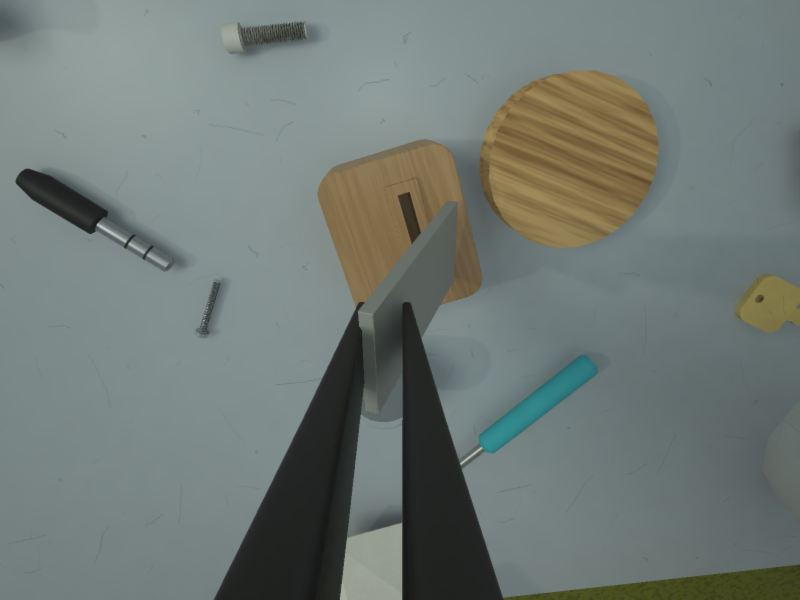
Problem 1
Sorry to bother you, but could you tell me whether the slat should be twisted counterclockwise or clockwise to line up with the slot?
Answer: Counterclockwise
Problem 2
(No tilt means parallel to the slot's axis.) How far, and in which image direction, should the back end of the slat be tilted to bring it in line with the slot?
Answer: 24° to the right
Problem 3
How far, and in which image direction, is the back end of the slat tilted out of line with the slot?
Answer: 24° to the left
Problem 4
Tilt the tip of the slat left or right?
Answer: Left
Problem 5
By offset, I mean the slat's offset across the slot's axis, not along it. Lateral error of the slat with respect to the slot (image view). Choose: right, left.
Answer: Right
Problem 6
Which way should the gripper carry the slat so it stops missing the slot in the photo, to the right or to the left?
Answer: It should carry it to the left.
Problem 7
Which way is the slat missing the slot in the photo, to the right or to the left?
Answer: It's missing it to the right.
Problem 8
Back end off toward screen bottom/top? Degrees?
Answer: Toward screen bottom, 11°
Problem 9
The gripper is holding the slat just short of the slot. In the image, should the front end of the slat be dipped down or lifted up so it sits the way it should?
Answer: down
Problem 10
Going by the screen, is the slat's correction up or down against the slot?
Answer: The correction is up on the screen.
